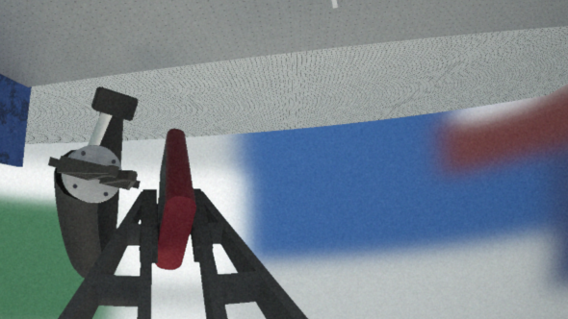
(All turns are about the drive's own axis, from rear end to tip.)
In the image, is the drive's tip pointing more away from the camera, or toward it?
Away

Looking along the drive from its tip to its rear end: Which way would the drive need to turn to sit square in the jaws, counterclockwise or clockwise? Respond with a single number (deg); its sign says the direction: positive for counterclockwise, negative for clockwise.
-9
